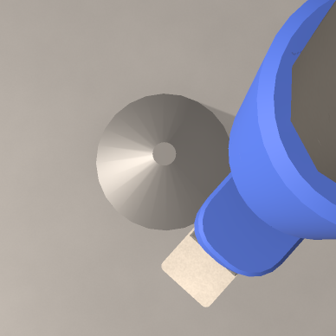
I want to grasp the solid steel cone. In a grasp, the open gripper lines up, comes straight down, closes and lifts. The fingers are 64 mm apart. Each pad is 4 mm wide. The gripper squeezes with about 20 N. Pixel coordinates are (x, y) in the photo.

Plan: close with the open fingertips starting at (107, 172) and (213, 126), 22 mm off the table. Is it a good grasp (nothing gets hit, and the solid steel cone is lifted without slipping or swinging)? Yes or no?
No
